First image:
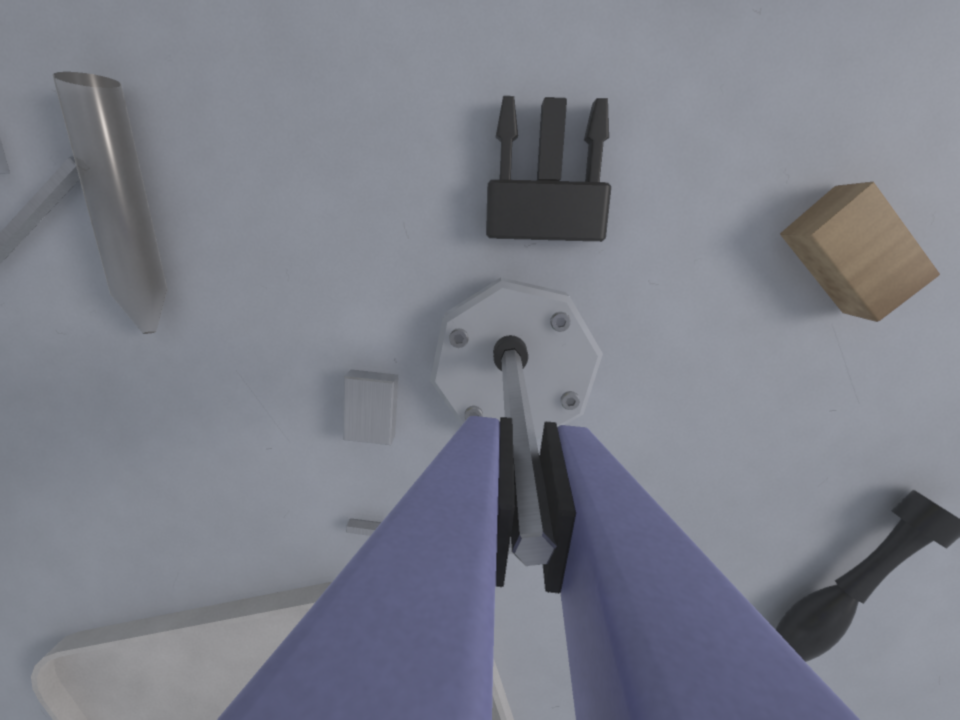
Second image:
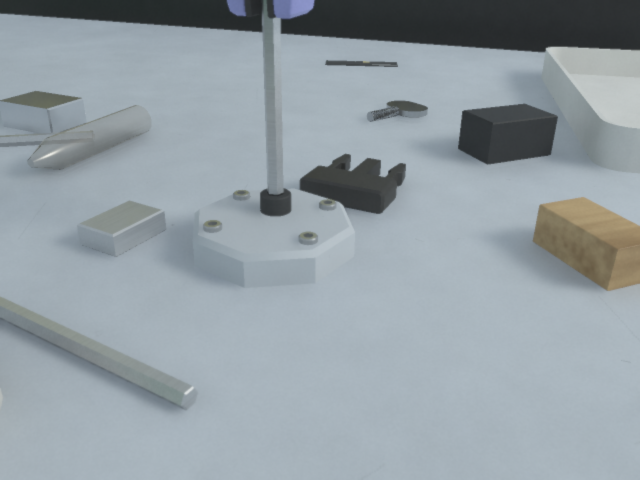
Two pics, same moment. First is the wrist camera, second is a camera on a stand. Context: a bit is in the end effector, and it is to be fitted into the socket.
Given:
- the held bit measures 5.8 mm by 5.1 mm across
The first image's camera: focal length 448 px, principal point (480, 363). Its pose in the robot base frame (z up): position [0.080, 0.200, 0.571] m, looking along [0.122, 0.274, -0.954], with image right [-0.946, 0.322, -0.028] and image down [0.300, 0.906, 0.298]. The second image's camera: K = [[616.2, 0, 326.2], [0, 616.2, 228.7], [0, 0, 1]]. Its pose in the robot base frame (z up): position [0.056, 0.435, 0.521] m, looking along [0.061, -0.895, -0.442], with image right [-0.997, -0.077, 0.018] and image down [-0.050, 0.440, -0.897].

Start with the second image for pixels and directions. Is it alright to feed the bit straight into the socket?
Yes. It's lined up and straight, so push it straight in.
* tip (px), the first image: (510, 357)
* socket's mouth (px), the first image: (510, 357)
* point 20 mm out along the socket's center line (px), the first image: (513, 379)
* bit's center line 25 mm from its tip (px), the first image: (514, 386)
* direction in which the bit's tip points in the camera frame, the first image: [0.03, -0.30, 0.95]
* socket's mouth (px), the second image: (275, 192)
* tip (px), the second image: (275, 192)
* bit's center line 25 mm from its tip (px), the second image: (273, 122)
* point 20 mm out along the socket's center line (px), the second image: (274, 137)
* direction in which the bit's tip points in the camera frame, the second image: [-0.01, 0.89, 0.45]
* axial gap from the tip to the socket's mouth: 0.2 mm
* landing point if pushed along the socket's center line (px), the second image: (275, 192)
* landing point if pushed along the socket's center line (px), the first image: (510, 357)
